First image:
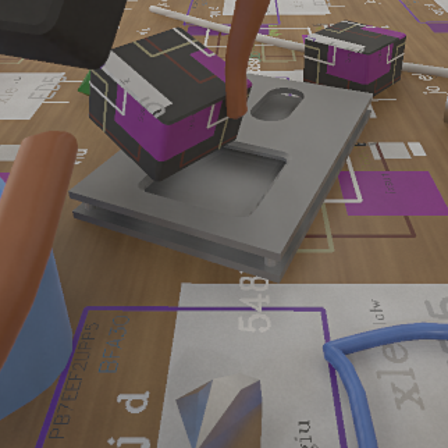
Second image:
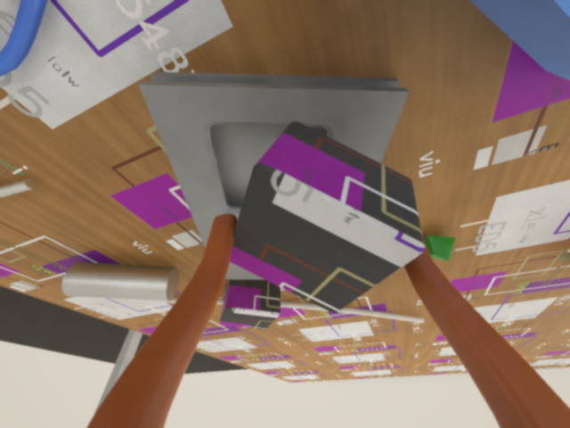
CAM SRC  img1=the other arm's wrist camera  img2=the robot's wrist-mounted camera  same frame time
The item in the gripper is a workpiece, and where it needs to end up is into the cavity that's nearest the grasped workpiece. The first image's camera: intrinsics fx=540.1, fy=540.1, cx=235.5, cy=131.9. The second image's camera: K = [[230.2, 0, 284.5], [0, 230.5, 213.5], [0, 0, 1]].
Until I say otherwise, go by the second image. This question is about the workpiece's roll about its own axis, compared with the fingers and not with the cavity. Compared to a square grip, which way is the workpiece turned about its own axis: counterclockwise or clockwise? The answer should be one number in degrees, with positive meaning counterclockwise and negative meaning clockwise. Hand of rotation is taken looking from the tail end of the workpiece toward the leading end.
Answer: -18.9

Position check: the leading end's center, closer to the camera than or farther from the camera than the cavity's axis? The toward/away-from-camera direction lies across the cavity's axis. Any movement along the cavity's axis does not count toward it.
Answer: closer

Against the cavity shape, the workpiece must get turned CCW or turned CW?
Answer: CCW

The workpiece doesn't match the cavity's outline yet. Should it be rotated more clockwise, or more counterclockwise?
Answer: It should be rotated more counterclockwise.

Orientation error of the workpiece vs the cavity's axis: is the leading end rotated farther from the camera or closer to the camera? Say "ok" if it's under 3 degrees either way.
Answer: farther

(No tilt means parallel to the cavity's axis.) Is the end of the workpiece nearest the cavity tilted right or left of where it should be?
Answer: right

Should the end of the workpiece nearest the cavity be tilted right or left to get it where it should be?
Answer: left

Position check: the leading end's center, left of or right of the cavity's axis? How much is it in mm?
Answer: 22.7 mm right

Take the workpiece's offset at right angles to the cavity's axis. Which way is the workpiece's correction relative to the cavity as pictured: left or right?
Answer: Left
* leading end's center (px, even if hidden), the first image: [163, 128]
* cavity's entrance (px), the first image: [217, 170]
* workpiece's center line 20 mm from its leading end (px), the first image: [170, 91]
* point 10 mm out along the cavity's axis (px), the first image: [216, 150]
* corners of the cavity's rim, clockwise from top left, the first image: [139, 186], [195, 134], [289, 155], [245, 216]
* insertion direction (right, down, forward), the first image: [0.02, 0.87, 0.49]
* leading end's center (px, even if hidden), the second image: [323, 197]
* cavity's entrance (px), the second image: [269, 176]
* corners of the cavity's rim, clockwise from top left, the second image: [206, 126], [329, 129], [315, 212], [226, 211]
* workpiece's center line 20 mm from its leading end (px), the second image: [312, 231]
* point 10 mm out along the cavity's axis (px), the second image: [268, 191]
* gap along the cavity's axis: 18.7 mm
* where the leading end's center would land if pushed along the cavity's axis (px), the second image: [318, 168]
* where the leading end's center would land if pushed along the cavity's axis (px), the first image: [167, 165]

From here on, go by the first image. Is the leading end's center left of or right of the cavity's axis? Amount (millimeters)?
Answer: 21.7 mm left

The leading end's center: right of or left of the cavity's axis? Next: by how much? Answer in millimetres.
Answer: 21.7 mm left
